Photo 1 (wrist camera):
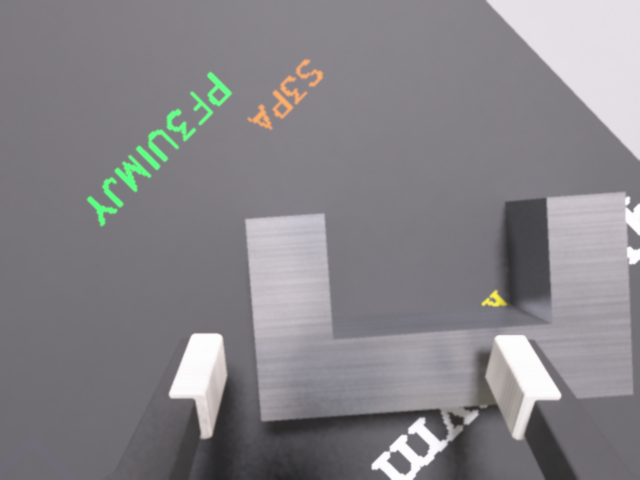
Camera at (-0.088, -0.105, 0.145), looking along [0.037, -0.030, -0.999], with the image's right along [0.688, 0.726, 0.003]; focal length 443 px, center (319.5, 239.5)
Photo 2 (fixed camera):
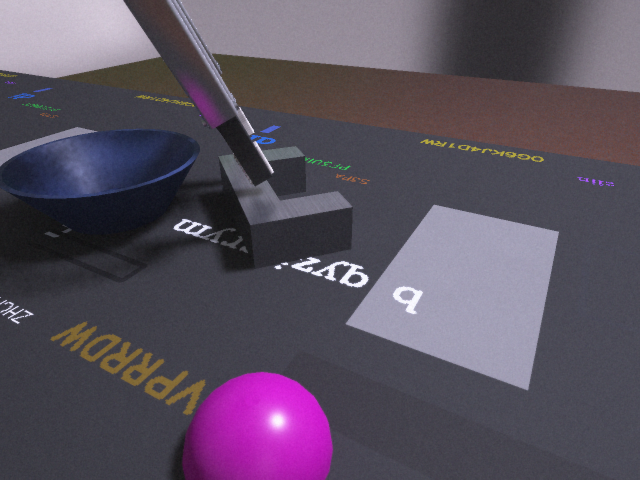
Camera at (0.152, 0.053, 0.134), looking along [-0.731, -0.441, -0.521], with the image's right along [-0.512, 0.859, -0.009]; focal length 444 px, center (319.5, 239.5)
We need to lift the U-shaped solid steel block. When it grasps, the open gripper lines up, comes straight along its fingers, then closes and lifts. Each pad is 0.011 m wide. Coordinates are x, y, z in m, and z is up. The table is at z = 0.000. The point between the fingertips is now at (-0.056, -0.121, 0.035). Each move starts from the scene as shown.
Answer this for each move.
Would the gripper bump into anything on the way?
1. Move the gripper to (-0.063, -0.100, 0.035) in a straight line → No.
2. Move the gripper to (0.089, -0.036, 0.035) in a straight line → No.
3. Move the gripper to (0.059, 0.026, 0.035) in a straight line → No.
